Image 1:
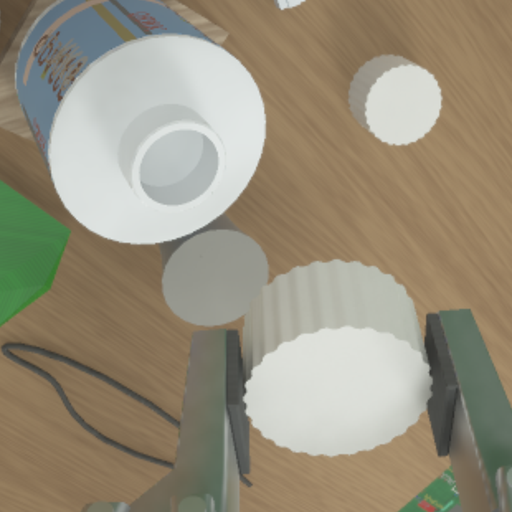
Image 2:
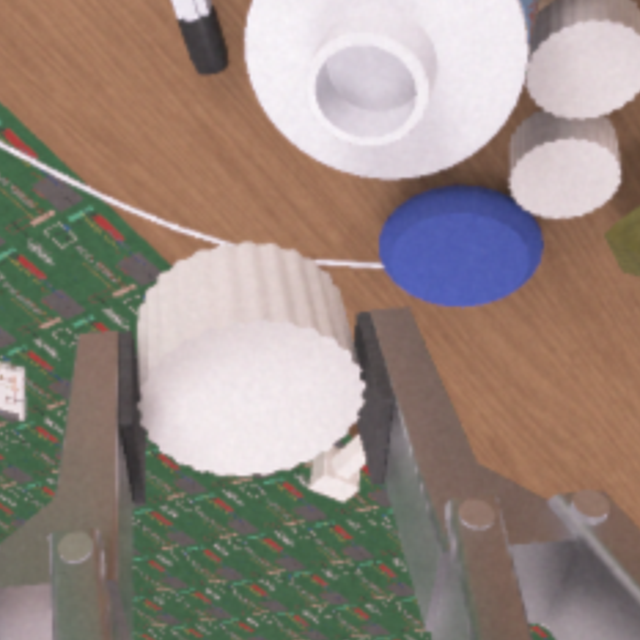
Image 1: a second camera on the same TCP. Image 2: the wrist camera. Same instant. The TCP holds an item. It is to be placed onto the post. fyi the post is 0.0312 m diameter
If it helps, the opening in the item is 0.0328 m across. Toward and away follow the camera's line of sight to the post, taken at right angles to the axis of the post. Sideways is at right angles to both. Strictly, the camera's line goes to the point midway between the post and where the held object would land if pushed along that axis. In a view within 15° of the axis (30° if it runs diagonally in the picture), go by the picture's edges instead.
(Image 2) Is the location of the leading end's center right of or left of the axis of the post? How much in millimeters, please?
3.9 mm left
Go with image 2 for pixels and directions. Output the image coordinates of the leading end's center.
(240, 324)
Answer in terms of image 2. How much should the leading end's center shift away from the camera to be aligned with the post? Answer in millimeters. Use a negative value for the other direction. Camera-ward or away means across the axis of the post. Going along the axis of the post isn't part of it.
-2.3
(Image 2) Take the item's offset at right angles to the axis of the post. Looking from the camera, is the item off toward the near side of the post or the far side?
Far side
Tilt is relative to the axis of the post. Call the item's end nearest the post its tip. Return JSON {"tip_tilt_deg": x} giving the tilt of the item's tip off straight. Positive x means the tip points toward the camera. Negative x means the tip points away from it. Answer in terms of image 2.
{"tip_tilt_deg": -8}
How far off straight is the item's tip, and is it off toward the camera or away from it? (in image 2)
8°, away from the camera
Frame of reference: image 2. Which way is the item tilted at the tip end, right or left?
Left
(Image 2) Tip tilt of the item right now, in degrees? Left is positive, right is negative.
+21°
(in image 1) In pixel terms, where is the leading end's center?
(329, 329)
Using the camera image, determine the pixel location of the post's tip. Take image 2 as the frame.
(364, 93)
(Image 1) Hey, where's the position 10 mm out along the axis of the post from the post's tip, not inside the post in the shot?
(190, 182)
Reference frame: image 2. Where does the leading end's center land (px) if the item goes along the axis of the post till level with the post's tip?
(347, 94)
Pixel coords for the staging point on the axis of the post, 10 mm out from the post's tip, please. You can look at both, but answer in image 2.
(355, 113)
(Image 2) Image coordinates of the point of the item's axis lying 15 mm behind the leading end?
(248, 382)
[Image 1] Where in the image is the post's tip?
(179, 168)
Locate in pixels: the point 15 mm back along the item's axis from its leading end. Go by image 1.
(336, 378)
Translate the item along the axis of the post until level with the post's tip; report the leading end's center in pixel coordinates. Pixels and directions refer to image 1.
(192, 161)
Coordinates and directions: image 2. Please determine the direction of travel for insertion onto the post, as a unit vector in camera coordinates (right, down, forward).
[0.33, -0.65, 0.68]
